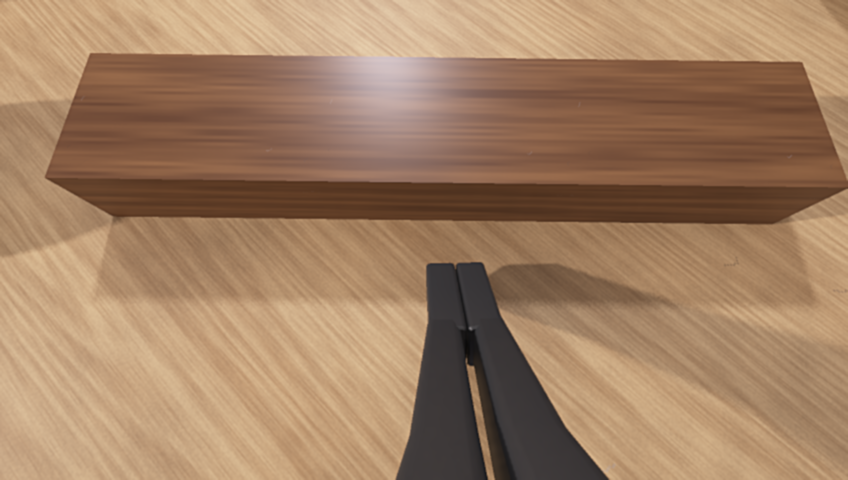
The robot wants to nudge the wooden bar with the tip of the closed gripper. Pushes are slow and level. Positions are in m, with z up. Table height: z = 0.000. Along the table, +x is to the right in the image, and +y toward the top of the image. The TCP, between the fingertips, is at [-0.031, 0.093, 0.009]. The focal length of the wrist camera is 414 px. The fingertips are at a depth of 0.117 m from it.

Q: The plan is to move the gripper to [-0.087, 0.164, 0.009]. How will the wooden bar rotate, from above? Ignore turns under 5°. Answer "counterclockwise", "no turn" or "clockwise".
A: clockwise
